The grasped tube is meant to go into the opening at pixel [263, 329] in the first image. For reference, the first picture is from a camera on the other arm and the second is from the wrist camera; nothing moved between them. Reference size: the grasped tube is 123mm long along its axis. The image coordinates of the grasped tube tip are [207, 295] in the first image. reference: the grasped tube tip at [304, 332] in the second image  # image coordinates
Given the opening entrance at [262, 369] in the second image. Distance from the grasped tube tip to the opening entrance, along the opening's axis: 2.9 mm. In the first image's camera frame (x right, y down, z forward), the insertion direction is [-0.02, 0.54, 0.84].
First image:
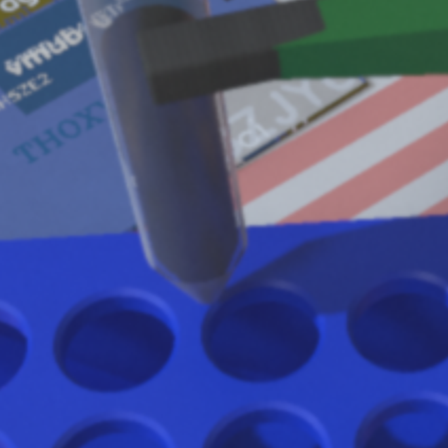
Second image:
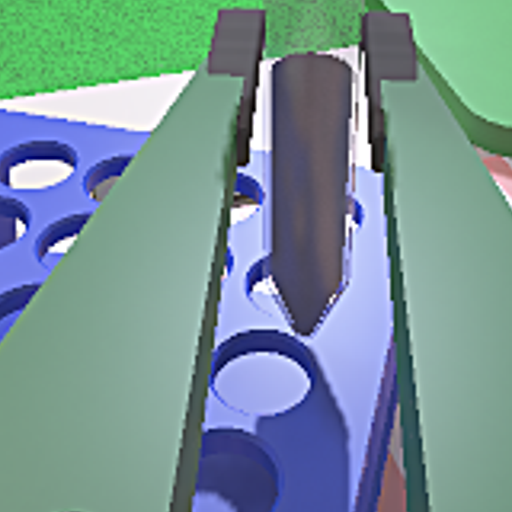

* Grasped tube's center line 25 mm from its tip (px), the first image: [190, 215]
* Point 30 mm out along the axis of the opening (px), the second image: [262, 263]
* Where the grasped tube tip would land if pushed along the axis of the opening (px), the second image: [304, 341]
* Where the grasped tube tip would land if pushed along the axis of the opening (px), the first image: [209, 303]
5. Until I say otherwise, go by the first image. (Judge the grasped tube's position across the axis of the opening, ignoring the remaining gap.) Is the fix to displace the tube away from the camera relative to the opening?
No
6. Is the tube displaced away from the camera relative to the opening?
Yes
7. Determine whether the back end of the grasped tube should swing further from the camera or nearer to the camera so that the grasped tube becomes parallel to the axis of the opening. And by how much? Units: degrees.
0 deg
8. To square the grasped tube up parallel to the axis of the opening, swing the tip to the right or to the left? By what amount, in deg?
0 deg
